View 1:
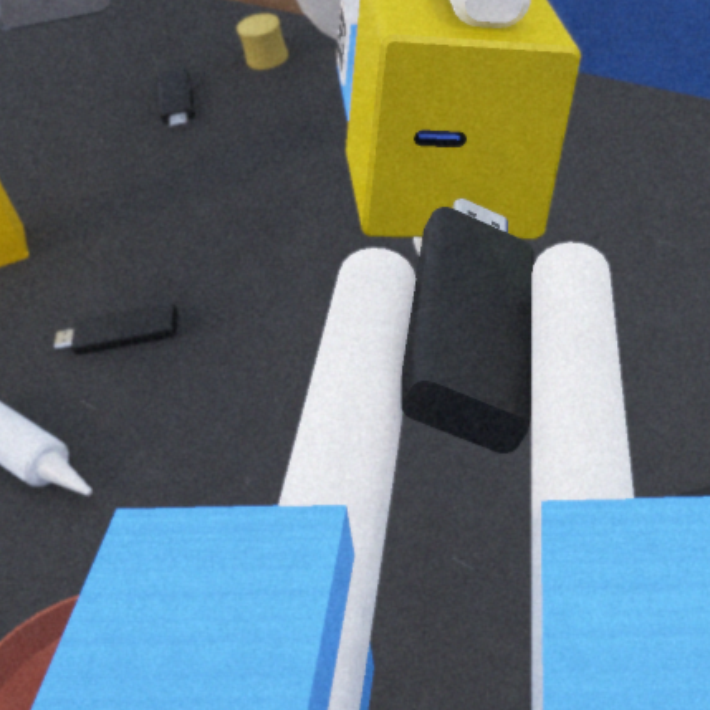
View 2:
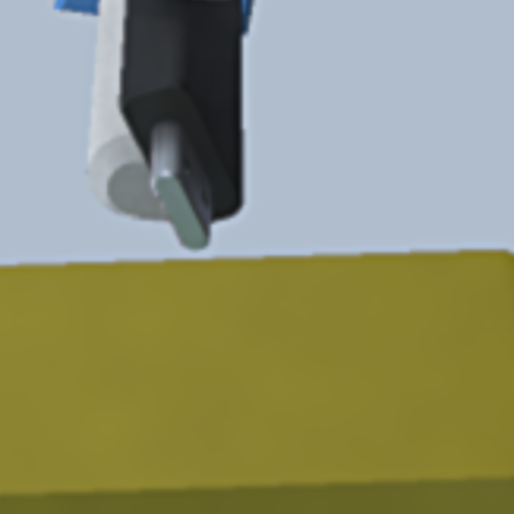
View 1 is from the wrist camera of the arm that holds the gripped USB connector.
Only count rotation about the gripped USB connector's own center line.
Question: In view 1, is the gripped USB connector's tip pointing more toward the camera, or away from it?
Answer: away
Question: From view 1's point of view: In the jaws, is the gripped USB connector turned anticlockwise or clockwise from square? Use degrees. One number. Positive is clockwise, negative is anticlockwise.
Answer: +30
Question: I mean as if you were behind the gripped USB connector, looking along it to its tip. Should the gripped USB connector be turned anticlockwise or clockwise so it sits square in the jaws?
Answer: anticlockwise
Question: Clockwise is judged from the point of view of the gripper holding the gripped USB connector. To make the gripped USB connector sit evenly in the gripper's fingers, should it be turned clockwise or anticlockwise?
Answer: anticlockwise
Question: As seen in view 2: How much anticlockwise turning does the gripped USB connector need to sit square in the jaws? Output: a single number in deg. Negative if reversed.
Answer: -30
